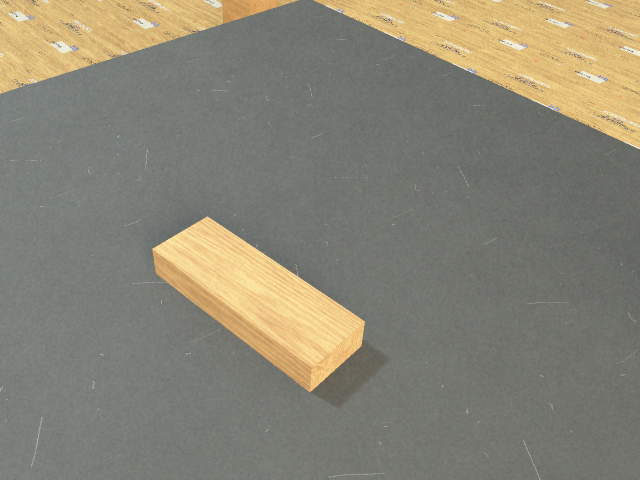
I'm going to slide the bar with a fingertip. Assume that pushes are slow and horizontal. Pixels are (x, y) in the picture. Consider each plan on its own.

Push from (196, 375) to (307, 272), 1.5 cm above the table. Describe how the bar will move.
It slides, and turns counterclockwise by about 45° (seen from above).

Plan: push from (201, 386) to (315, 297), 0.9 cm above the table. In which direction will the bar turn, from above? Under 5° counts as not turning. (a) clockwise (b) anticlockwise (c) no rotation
b

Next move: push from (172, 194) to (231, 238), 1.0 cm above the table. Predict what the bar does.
It slides along with almost no turn.
